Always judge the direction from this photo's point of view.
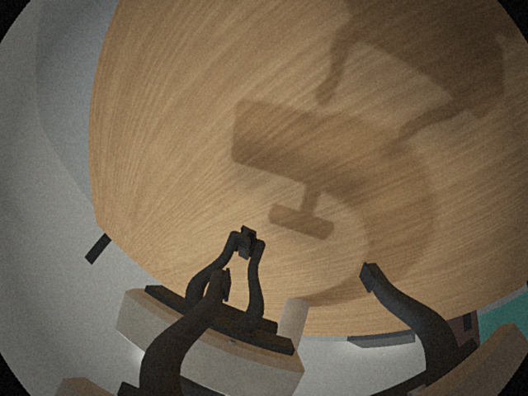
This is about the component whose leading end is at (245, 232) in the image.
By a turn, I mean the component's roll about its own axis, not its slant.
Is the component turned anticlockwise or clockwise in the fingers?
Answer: clockwise
